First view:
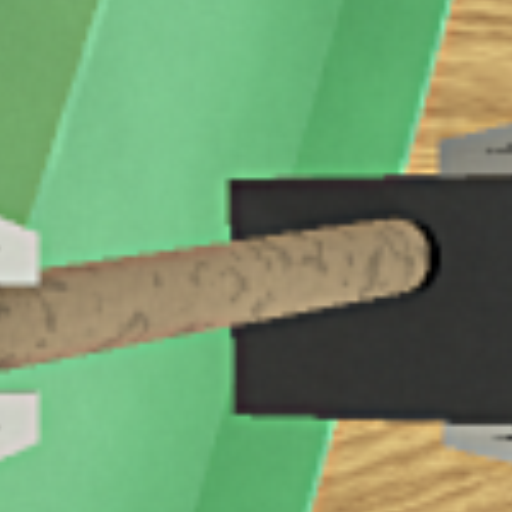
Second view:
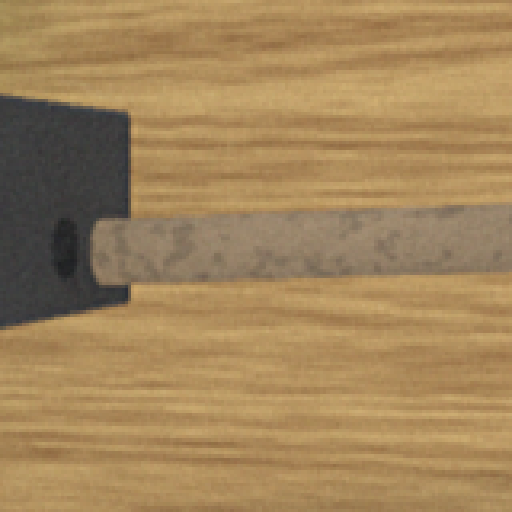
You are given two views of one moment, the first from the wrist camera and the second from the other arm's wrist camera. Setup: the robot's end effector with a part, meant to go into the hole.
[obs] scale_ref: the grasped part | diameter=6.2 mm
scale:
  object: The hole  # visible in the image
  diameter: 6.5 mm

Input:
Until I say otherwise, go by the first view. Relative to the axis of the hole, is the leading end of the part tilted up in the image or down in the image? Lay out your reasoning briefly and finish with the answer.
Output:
Leading end at (396, 255)
50 mm back along its center line: (13, 320)
If it were straight, that would be at (20, 287)
The difference has a component of 32.0 px down in the image
At about 15.41 px/mm, that's 32.0 / 15.41 = 2.1 mm
Its back end leans asin(2.1 / 50) = 2° that way, so its leading end points up in the image
Answer: Up

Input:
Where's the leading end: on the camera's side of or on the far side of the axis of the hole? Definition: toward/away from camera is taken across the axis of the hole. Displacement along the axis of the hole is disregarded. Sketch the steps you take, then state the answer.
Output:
The first view: leading end at (396, 255), hole at (407, 256)
The second view: leading end at (103, 252), hole at (65, 248)
Let g be the gap along the axis, d the offset away from the first view's camera, and s the offset downward in the first view
s ≈ -0.2 mm
In the first view it looks 0.9 mm out along the axis: 0.48 g + 0.88 d = 0.9
In the second view it looks 3.5 mm out along the axis: 0.92 g + 0.4 d - 0.05 s = 3.5
Solving: g = 4.4 mm, d = -1.4 mm
Answer: Camera's side

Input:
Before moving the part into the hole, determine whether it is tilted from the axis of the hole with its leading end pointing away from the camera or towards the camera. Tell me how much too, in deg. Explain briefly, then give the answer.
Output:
If it were straight, the part would be seen about 29° from end-on
It's seen about 30° from end-on
Its back end leans 30 - 29 = 1° away from the camera, so its leading end points towards the camera
Answer: Towards, 1 deg
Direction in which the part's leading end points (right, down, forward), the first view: [0.45, -0.10, 0.88]
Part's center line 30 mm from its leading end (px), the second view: (414, 241)
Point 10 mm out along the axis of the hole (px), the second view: (162, 249)
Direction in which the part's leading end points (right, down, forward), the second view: [-0.96, 0.04, 0.27]
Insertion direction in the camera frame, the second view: [-0.96, 0.00, 0.28]
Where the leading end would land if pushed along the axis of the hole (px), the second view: (59, 251)
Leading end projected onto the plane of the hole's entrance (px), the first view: (421, 253)
